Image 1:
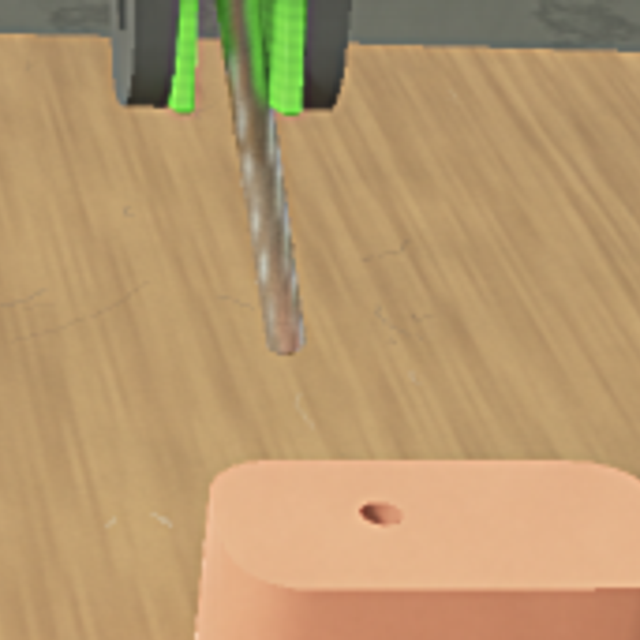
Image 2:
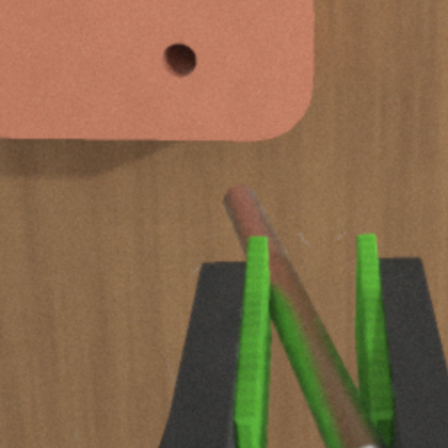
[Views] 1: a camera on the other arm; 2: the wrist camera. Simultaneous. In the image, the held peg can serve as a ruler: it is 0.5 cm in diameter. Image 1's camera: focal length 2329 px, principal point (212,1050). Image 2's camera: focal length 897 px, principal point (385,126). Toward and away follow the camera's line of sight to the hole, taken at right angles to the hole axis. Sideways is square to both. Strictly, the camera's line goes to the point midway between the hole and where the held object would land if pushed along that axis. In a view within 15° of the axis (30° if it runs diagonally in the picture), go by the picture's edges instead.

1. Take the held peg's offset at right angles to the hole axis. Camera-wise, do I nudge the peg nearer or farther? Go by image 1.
nearer
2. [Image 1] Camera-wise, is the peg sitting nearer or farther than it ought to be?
farther
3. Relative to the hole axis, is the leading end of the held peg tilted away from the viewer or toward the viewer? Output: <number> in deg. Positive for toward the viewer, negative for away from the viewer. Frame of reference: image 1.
-2
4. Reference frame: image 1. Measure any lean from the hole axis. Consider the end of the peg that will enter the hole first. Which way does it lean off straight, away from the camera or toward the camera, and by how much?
Away from the camera, 2°
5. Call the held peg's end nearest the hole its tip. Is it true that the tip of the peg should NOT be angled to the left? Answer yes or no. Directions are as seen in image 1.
no
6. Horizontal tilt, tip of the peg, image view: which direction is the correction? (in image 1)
Left
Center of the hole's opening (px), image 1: (381,513)
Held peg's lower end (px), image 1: (287,349)
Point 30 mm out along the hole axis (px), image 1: (417,284)
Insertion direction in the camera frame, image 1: [-0.09, 0.73, 0.68]
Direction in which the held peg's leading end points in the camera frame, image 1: [0.15, 0.72, 0.68]
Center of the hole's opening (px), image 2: (179,60)
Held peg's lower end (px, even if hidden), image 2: (239,198)
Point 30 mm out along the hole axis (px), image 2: (146,107)
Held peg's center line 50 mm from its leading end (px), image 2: (324,381)
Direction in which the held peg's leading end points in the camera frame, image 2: [-0.32, -0.30, 0.90]
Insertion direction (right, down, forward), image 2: [-0.08, -0.27, 0.96]
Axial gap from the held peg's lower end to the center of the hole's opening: 13 mm
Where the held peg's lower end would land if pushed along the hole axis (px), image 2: (244,172)
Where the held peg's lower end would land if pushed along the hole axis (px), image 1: (276,439)
